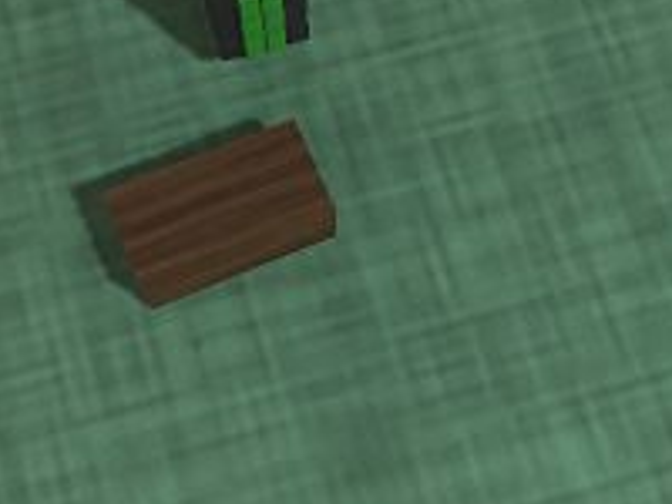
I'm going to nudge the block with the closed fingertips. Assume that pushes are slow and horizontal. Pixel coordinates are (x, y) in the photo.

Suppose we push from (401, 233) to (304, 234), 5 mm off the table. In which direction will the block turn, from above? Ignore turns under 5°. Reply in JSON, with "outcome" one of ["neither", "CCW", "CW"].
{"outcome": "neither"}
